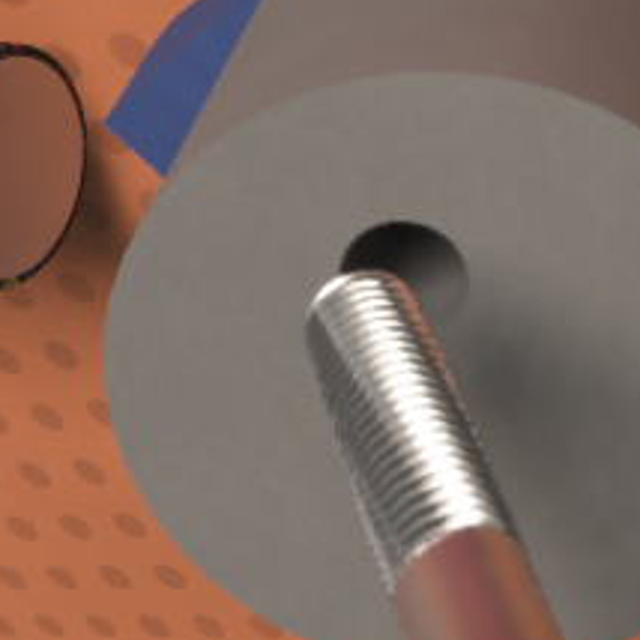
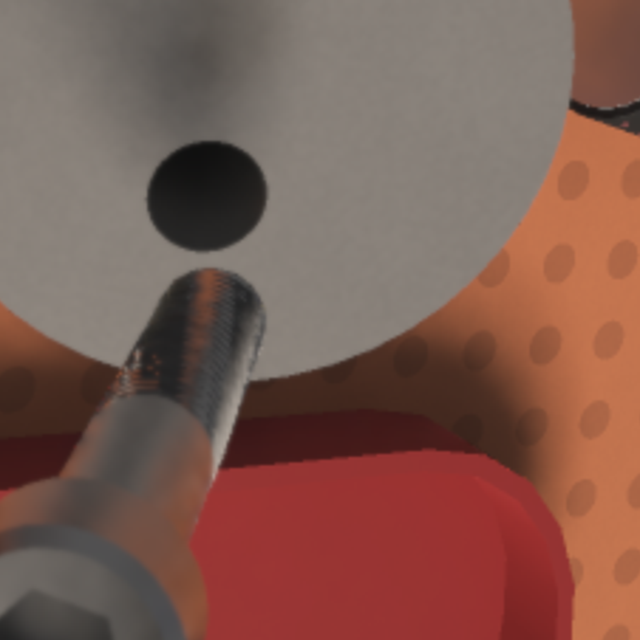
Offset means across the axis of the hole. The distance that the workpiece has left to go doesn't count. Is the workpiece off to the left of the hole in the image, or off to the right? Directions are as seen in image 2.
It's off to the left.

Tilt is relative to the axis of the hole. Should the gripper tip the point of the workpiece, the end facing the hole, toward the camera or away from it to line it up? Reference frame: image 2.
Toward the camera

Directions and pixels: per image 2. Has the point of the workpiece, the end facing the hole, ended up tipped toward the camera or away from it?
Away from it

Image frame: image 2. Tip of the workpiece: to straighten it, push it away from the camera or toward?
Toward

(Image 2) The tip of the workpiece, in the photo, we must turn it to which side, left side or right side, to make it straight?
left

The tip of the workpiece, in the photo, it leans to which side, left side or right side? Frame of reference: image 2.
right

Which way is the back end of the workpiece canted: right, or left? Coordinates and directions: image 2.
It's canted left.

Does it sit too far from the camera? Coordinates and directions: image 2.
Yes.

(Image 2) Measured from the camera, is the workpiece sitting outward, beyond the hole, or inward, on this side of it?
Outward
